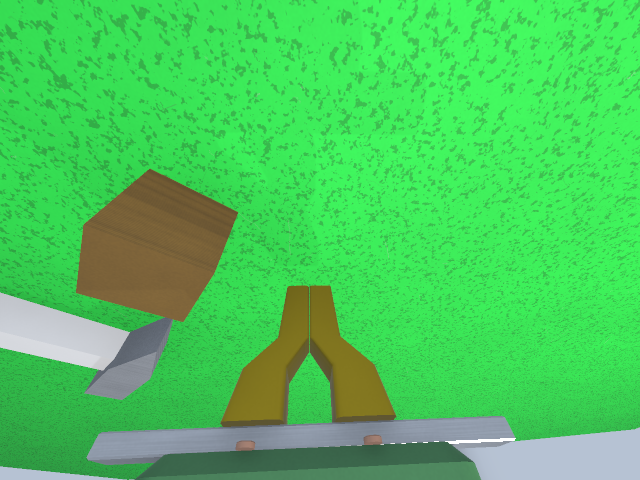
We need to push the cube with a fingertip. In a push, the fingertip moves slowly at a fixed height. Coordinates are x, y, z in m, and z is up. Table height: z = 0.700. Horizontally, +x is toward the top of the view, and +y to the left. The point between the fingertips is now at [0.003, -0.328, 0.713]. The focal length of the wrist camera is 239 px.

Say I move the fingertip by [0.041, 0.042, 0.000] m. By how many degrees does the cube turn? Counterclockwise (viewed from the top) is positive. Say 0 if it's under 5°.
35
